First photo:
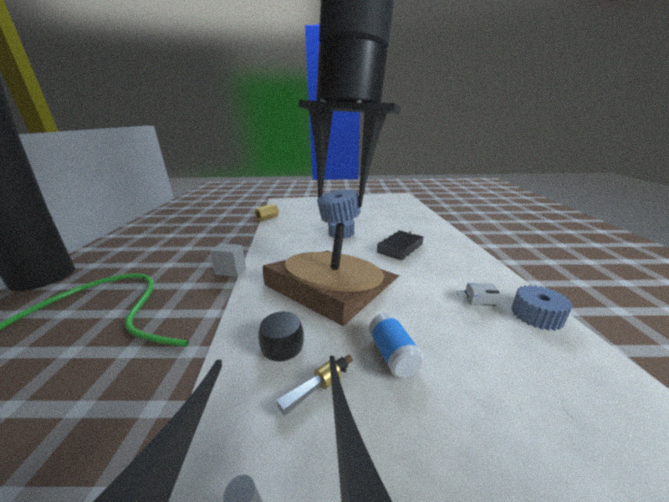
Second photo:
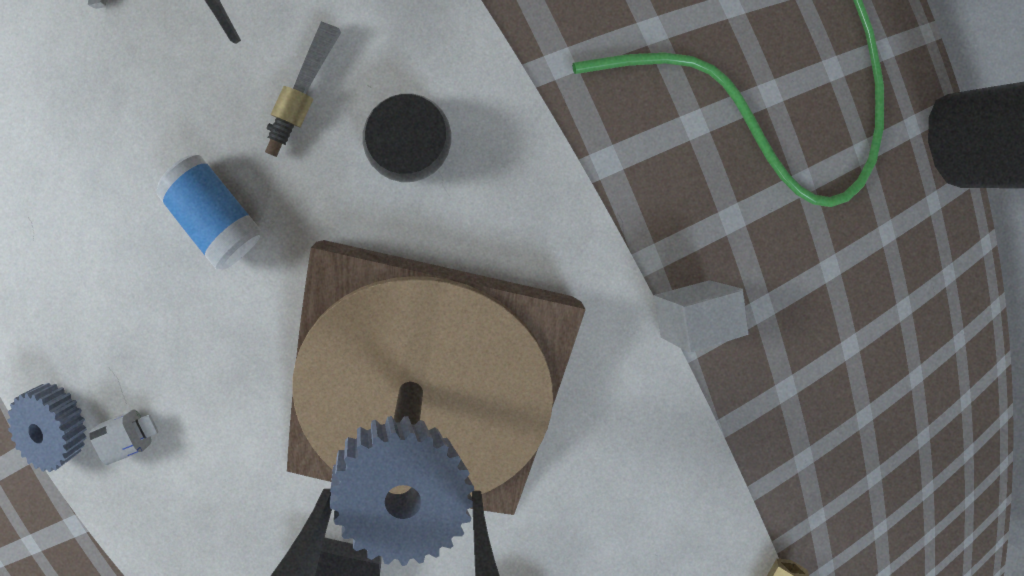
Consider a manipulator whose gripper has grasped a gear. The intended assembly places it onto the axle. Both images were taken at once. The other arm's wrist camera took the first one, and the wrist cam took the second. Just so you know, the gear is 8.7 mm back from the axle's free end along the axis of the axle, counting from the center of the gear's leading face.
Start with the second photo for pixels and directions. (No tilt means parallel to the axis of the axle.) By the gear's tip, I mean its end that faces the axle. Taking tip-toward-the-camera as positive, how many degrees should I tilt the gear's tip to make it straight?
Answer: 21 degrees
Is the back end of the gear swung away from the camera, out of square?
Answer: No
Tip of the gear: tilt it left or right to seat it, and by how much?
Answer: Right by 7°
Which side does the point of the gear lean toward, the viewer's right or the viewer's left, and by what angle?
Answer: The viewer's left, 7°
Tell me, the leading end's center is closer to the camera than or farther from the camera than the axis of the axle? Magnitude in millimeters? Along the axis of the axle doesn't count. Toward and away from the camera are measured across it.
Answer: 2 mm closer
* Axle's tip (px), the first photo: [340, 223]
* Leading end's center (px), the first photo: [340, 215]
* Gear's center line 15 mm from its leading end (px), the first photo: [338, 201]
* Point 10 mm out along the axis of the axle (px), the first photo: [341, 213]
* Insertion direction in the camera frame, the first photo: [-0.12, 0.95, 0.28]
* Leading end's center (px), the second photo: [397, 478]
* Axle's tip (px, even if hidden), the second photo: [399, 467]
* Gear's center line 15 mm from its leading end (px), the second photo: [401, 495]
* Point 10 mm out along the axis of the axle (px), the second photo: [397, 485]
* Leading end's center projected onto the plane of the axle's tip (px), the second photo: [400, 462]
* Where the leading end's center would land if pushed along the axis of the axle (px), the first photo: [339, 223]
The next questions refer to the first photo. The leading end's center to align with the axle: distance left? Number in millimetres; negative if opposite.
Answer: -1
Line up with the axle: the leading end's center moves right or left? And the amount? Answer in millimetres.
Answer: 1 mm right
